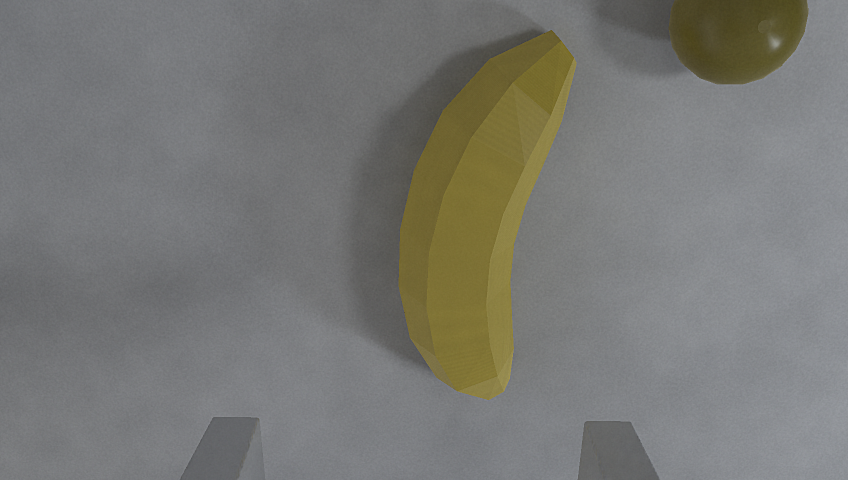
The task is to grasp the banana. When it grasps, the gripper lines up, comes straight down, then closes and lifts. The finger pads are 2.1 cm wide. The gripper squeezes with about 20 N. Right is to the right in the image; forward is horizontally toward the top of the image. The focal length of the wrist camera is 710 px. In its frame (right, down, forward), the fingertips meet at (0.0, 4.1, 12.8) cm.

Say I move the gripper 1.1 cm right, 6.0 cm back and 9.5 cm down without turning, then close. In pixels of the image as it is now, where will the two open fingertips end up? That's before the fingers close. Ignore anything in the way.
(372, 417) and (542, 418)

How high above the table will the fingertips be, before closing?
1.0 cm

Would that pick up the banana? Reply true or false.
false

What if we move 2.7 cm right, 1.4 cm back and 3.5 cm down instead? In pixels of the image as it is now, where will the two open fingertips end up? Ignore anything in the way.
(414, 412) and (658, 415)

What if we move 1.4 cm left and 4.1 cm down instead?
(243, 346) and (486, 349)

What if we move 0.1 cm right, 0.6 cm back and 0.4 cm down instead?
(274, 474) and (575, 478)

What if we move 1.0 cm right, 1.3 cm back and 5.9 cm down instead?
(351, 355) and (566, 357)

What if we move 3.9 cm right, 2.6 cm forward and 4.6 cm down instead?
(468, 237) and (720, 239)
